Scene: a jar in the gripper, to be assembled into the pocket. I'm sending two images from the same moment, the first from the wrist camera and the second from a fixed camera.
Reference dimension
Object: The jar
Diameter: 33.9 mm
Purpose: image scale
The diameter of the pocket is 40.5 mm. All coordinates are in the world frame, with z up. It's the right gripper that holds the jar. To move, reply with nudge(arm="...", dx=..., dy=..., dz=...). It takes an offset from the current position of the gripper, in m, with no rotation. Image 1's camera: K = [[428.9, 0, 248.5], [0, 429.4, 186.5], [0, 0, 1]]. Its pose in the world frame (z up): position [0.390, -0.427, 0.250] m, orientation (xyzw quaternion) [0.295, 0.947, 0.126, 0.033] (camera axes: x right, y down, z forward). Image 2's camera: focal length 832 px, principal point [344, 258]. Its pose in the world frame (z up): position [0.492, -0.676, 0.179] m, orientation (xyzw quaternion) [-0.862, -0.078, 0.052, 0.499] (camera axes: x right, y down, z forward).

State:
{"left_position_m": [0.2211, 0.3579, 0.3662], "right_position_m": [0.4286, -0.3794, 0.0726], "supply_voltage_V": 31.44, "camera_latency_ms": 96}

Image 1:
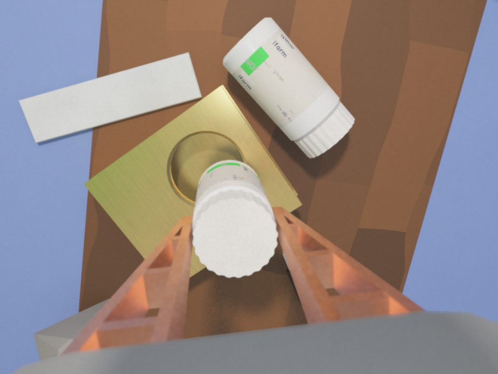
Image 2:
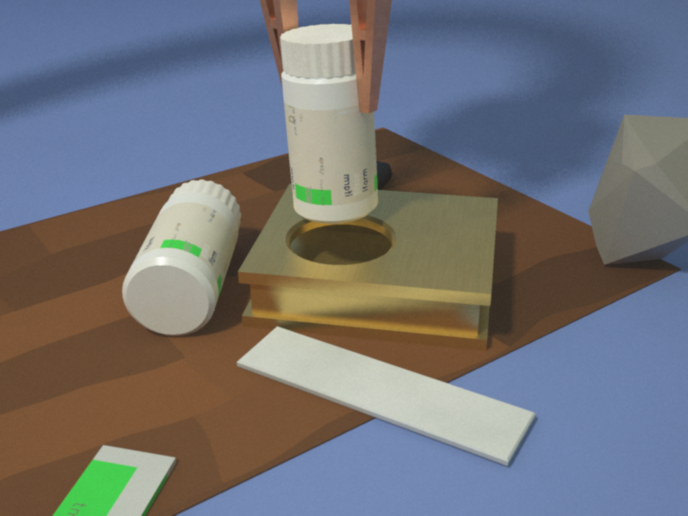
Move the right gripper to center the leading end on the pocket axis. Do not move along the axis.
nudge(arm="right", dx=0.0047, dy=-0.0147, dz=0.0000)

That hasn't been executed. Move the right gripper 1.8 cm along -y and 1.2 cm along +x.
nudge(arm="right", dx=0.0120, dy=-0.0180, dz=0.0000)
